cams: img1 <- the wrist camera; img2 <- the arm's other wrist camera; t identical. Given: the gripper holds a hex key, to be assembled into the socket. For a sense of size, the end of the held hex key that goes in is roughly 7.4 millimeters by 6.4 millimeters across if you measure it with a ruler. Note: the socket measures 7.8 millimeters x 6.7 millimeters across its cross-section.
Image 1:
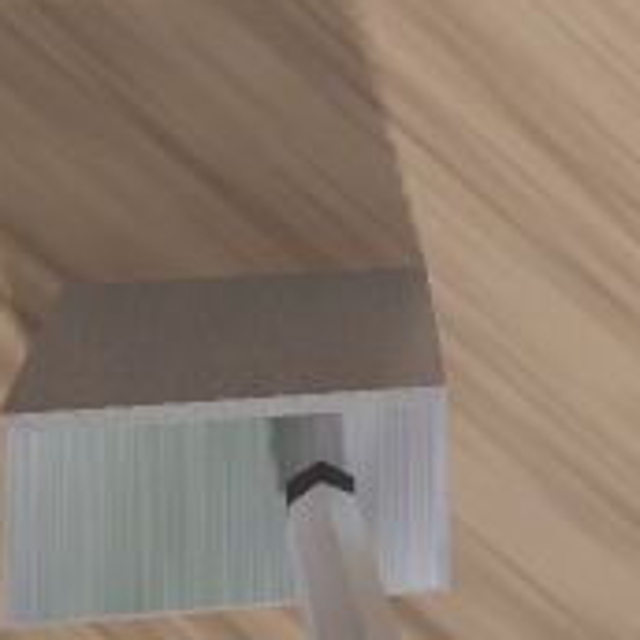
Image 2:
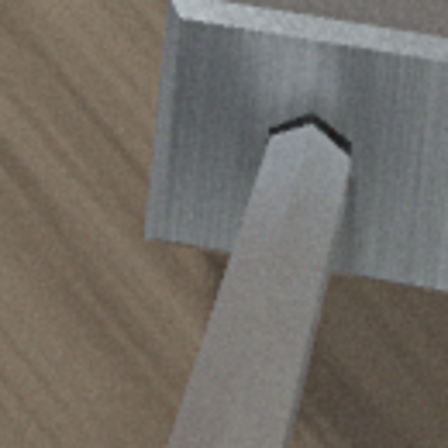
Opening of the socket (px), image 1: [320, 499]
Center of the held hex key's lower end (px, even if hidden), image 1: [320, 517]
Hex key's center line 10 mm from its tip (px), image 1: [338, 583]
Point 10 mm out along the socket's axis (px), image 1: [319, 565]
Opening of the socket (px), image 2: [307, 159]
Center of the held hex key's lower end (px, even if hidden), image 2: [308, 167]
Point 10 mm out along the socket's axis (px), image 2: [309, 240]
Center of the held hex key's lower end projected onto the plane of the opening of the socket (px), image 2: [308, 152]
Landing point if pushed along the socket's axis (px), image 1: [320, 505]
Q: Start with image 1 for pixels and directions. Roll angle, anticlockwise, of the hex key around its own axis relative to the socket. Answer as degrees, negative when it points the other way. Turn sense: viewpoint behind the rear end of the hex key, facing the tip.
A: -0.2
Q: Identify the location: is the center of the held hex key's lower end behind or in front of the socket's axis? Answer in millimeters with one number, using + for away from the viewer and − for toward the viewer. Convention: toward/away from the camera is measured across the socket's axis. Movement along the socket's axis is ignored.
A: +1
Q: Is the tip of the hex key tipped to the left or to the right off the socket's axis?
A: Left
